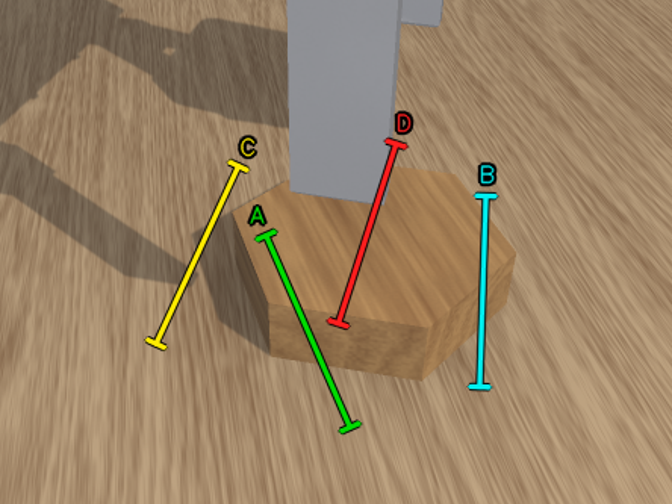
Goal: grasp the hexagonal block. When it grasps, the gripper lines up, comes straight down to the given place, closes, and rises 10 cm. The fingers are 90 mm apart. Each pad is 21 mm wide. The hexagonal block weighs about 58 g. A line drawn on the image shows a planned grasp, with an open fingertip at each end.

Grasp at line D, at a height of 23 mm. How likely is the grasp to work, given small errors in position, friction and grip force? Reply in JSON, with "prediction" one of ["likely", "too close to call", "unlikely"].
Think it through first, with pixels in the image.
Open fingertips: (338, 323) and (396, 143)
Way in: clear.
Between the pads: nothing. They close 3 mm short of it.
Answer: {"prediction": "unlikely"}
